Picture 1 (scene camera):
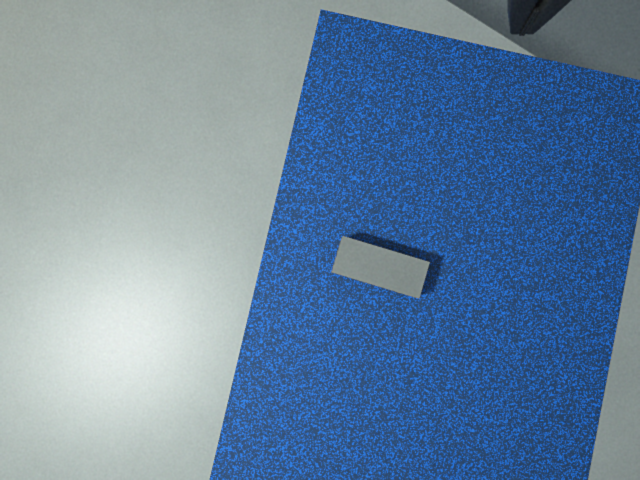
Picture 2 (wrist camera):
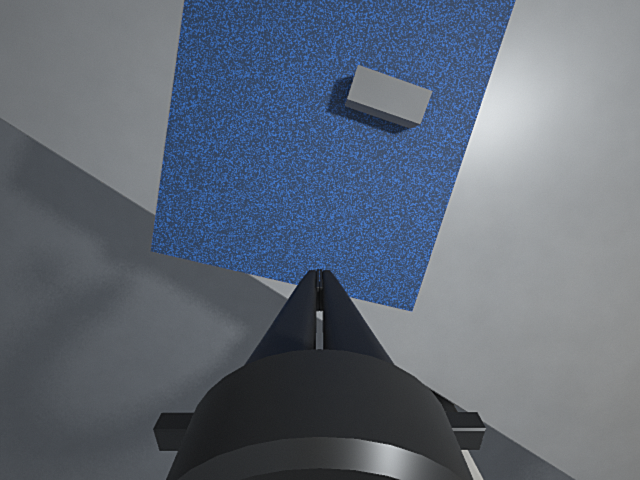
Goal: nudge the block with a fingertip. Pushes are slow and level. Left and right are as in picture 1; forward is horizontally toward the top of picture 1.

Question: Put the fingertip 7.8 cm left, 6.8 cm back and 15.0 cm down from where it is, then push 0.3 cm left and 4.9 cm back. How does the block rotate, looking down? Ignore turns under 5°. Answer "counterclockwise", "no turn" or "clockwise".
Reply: counterclockwise
